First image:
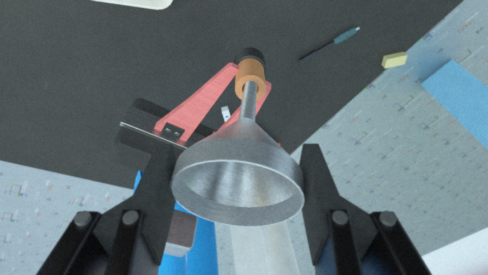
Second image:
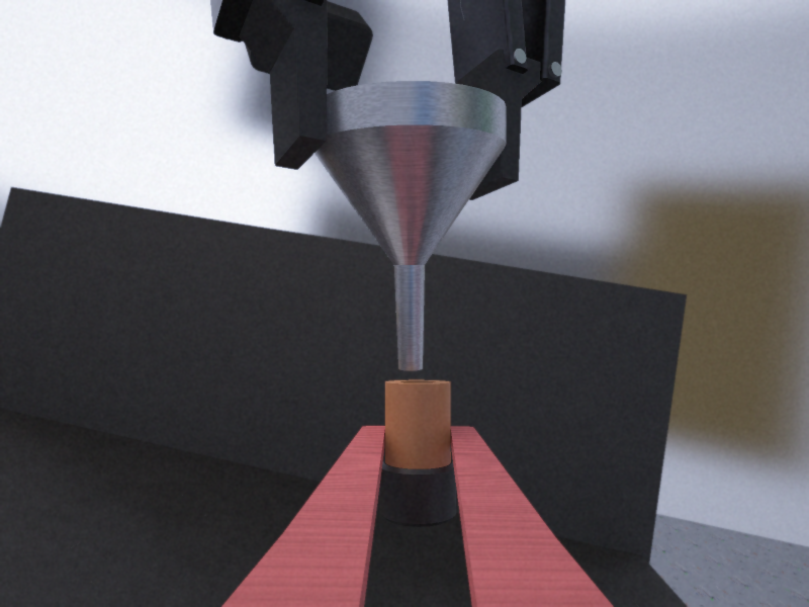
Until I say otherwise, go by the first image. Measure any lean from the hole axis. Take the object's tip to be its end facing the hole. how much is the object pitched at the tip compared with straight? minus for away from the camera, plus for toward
+8°

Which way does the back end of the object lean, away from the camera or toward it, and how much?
Away from the camera, 8 degrees.

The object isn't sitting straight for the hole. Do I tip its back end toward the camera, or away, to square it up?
Toward

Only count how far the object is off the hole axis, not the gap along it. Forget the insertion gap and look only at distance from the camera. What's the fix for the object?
Move it away from the camera.

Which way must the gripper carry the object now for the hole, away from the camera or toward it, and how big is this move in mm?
Away from the camera, 5 mm.

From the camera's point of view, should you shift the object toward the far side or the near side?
The far side

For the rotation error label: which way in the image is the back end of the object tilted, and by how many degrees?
Left, 6°

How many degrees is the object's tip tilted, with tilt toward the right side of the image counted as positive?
6°
